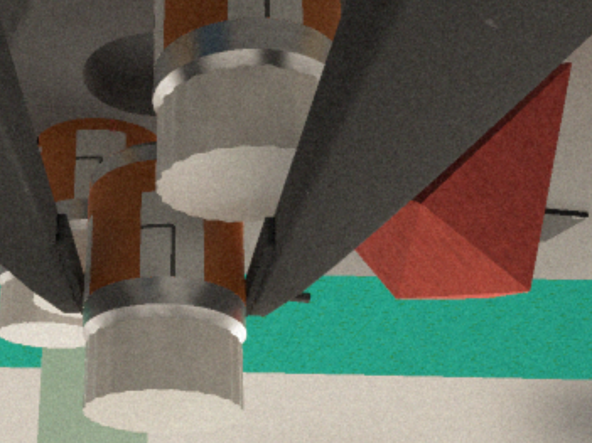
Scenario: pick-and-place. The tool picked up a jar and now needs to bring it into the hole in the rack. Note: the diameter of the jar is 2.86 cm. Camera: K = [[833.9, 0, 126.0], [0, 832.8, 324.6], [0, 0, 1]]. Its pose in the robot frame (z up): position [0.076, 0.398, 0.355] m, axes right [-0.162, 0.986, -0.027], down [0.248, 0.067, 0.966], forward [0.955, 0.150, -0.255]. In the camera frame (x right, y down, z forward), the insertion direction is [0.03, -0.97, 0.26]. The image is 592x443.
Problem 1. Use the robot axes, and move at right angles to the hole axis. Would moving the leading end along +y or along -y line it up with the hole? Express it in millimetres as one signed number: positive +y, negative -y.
-2
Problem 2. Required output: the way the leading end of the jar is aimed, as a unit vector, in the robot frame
[0.12, 0.02, -0.99]
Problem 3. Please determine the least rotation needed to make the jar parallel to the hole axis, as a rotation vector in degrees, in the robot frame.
[-1, 7, 0]
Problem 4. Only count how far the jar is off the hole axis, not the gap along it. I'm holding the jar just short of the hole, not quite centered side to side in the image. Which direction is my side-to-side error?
Rightward.
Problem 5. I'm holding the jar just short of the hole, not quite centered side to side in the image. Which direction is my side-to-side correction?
Leftward.
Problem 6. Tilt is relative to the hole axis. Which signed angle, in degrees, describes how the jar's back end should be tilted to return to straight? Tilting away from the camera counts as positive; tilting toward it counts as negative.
+7°
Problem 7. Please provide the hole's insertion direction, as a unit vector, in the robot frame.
[0.00, 0.00, -1.00]
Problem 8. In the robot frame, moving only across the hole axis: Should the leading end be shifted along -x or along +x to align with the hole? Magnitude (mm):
0 mm
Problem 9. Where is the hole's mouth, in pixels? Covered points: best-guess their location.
(159, 77)
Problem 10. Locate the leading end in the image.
(165, 178)
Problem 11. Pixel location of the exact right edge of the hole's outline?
(236, 78)
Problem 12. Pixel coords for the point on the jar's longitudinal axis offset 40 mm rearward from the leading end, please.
(163, 379)
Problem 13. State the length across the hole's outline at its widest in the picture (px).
153 px
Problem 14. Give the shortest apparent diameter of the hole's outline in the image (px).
84 px
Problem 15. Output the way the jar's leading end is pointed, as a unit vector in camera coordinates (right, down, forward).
[0.03, -0.93, 0.37]
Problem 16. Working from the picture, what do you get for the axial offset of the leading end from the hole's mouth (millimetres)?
21 mm
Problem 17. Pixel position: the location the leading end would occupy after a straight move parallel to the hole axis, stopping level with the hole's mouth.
(167, 78)
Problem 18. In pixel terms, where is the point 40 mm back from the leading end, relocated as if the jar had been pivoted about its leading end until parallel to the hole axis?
(162, 386)
